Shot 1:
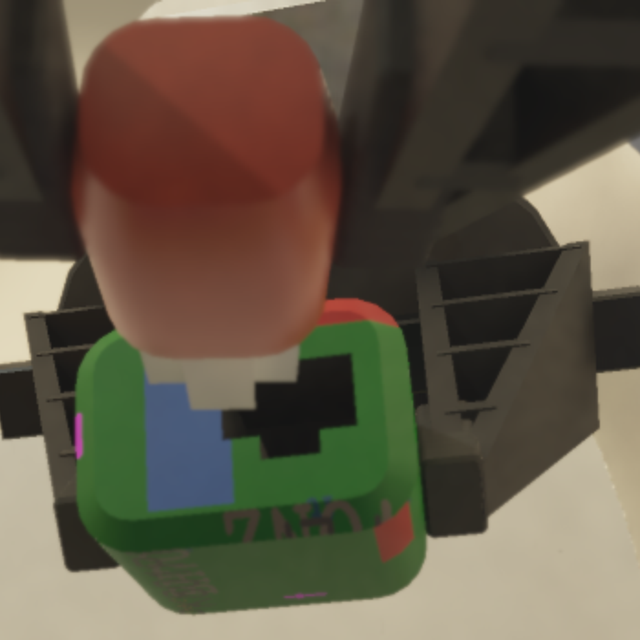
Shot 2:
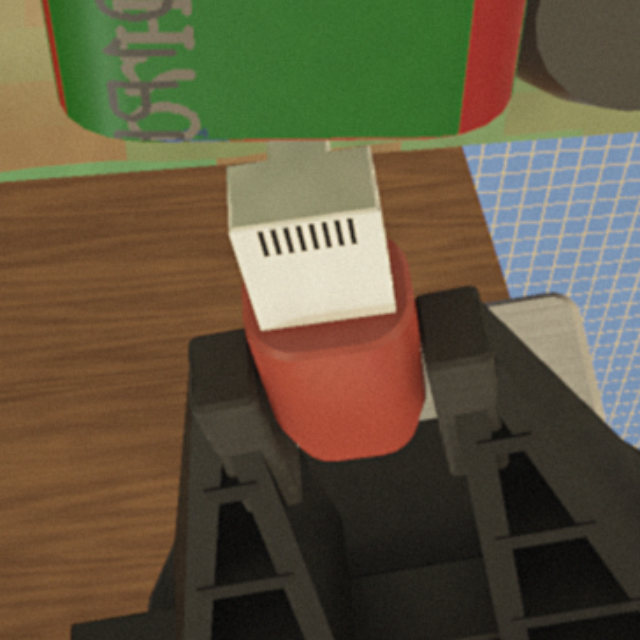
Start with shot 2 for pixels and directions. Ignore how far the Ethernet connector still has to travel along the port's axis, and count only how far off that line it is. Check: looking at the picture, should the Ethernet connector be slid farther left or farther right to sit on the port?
Farther right

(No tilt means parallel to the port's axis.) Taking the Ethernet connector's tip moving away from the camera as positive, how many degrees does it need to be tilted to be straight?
8°

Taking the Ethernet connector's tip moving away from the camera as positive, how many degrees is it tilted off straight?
-8°

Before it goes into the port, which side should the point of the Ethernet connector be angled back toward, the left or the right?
It should be angled back toward the right.
